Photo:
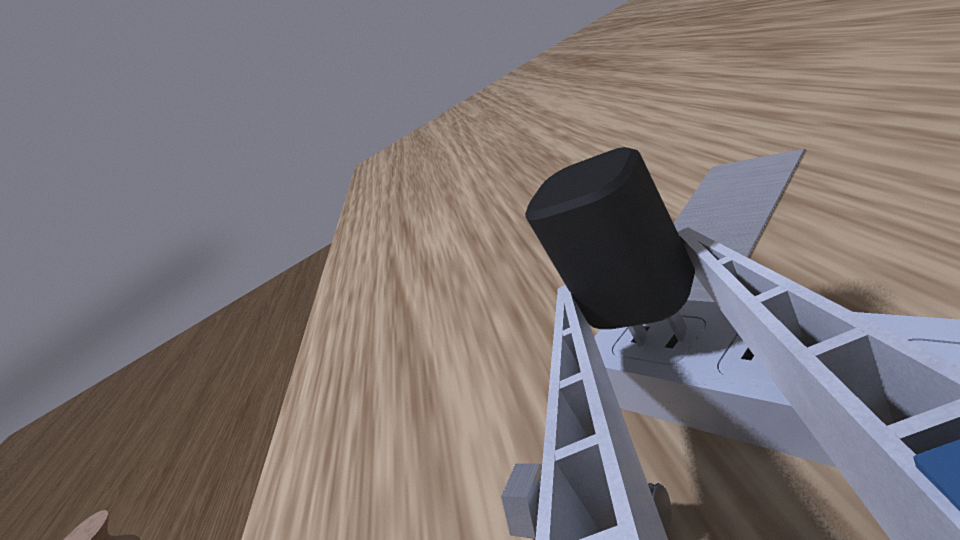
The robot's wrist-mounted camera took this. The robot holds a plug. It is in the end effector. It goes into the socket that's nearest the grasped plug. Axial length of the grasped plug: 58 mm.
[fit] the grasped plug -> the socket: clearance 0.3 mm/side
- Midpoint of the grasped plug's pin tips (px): (662, 337)
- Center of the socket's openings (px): (657, 336)
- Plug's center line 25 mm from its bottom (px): (628, 274)
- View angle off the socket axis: 54°
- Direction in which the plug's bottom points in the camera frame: [0.51, 0.78, 0.37]
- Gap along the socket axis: 0 mm
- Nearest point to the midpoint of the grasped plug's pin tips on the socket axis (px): (656, 335)
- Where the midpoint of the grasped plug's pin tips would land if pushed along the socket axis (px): (663, 338)
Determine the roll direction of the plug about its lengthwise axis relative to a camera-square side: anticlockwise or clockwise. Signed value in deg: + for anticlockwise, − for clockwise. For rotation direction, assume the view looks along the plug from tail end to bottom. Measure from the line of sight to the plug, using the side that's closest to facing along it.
-28
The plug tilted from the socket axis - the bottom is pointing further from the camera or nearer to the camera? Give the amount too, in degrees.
0°
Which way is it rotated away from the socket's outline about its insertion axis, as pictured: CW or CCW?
CCW
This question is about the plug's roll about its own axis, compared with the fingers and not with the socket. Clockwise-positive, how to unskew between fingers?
-28°
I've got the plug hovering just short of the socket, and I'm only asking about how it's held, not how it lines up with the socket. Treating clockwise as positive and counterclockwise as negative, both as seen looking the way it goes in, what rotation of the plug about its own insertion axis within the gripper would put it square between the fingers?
-28°
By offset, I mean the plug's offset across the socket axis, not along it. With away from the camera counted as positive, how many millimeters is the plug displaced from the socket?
-2 mm
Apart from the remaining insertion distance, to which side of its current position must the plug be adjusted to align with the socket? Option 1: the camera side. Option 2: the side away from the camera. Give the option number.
2
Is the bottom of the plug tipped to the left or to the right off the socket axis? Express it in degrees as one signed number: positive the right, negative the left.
+2
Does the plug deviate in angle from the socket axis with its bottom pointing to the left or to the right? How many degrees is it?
2° right
